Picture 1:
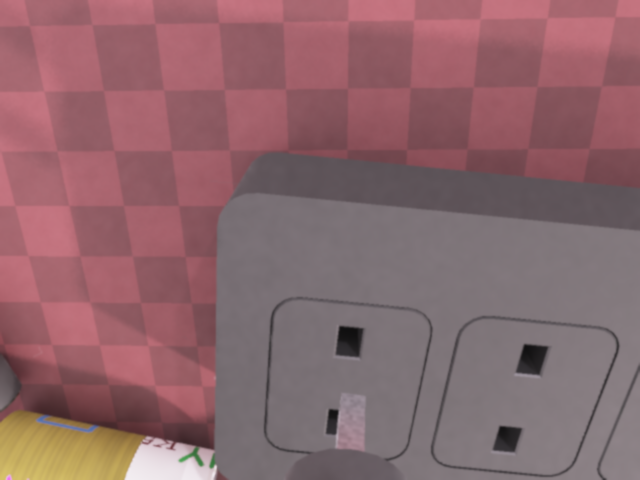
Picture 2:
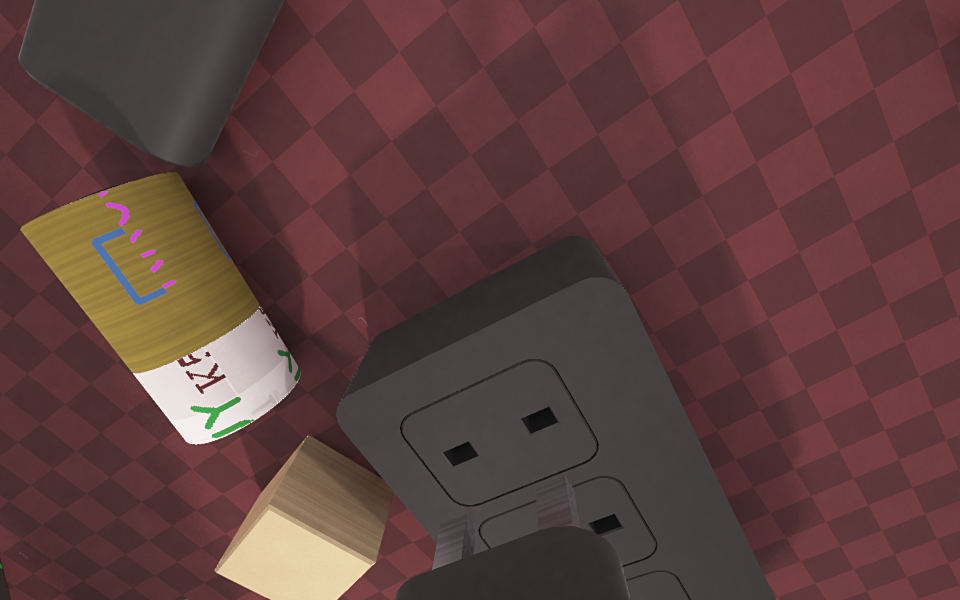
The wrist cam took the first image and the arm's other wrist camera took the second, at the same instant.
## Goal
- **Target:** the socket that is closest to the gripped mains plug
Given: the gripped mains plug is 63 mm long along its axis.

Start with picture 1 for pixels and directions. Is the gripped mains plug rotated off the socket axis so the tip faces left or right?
right
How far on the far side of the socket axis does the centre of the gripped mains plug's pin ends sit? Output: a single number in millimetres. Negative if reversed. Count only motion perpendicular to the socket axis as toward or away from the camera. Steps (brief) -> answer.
Picture 1: tip at [344, 455], socket at [343, 385]
Picture 2: tip at [505, 505], socket at [499, 438]
Let g be the gap along the axis, d the offset away from picture 1's camera, and s the offset to the right in picture 1
s ≈ 0.1 mm
In picture 1 it looks 12.1 mm out along the axis: 0.63 g + 0.78 d = 12.1
In picture 2 it looks 1.2 mm across the axis (right is positive): -0.82 d + 0.58 s = 1.2
Solving: g = 20.9 mm, d = -1.4 mm
=> -1.4
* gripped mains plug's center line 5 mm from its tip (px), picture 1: [343, 477]
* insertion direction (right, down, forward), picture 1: [0.04, -0.40, 0.92]
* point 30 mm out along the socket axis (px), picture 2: [499, 547]
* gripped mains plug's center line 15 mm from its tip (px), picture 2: [504, 572]
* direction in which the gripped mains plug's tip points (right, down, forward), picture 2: [0.07, -0.35, 0.93]
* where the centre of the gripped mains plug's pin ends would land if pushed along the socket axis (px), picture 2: [504, 436]
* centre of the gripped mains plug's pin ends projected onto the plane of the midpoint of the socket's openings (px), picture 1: [344, 379]
